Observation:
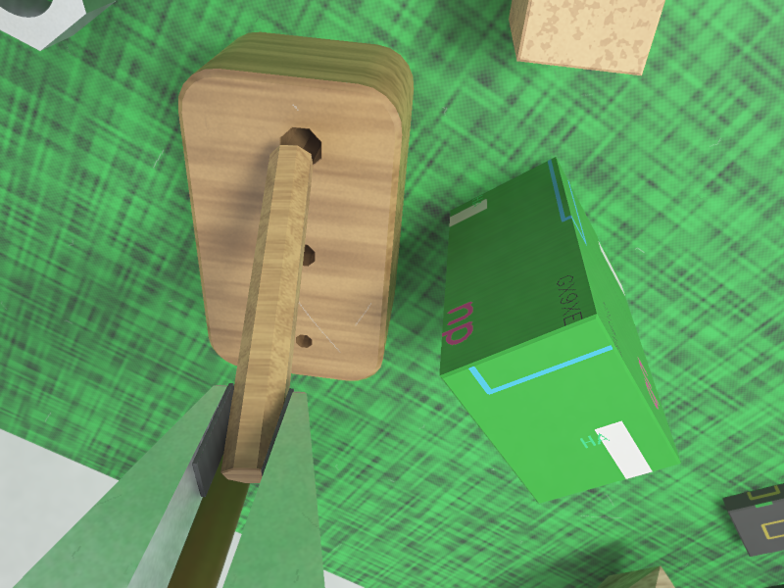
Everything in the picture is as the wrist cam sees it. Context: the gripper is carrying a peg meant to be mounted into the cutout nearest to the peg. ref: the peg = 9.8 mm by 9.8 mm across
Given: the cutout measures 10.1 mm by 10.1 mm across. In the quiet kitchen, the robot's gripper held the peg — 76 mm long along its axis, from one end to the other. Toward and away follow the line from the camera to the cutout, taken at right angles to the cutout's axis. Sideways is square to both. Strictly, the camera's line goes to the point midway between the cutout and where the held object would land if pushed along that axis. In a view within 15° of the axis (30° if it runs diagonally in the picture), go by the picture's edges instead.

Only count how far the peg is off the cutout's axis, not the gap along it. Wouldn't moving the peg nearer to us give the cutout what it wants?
Yes

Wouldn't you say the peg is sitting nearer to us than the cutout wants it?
No

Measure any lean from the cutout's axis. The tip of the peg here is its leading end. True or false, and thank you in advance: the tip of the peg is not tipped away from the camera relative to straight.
True

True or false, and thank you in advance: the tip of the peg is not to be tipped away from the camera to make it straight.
False

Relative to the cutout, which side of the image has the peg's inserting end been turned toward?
Left

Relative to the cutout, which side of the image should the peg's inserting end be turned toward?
Right

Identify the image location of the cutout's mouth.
(301, 148)

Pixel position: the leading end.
(291, 159)

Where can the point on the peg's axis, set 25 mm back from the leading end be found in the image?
(280, 244)

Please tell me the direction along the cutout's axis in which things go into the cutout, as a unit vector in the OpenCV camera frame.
[0.10, -0.58, 0.81]

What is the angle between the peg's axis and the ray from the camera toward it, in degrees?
48

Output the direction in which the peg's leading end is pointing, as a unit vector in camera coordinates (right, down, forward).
[0.01, -0.86, 0.51]

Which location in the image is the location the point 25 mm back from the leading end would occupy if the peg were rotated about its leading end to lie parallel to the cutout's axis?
(263, 207)

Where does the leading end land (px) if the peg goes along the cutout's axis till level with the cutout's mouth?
(297, 150)
